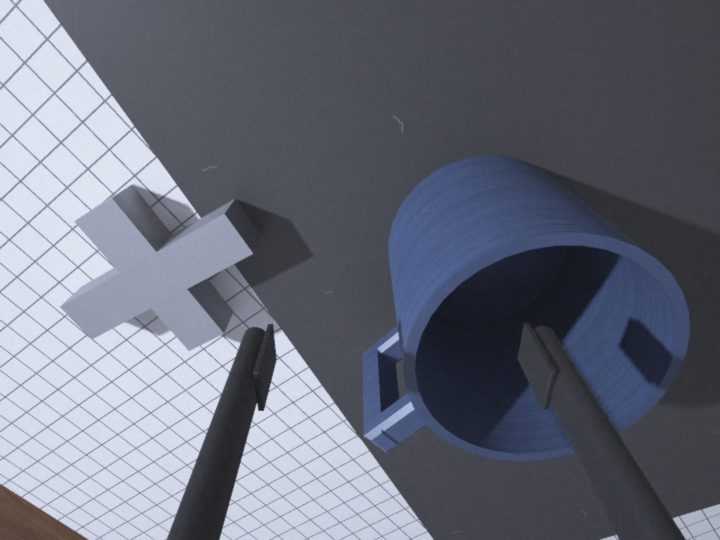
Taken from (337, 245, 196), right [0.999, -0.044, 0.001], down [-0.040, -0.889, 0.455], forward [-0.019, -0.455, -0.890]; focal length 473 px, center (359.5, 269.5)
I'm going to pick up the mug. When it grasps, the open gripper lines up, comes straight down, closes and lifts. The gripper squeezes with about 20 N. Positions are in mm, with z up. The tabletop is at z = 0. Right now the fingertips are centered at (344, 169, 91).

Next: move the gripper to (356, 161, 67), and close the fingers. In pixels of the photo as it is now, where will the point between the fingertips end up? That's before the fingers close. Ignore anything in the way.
(428, 318)

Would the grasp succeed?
Yes
